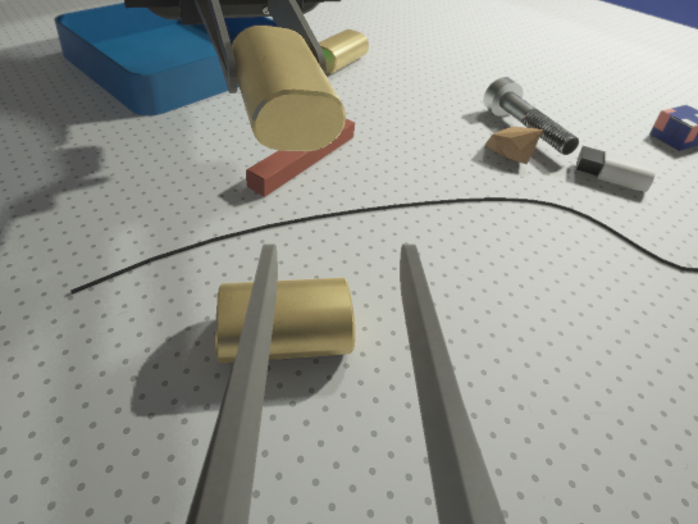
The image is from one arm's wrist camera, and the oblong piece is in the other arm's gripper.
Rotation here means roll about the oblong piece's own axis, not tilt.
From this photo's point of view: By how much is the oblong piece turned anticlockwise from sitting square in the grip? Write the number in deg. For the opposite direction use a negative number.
-10
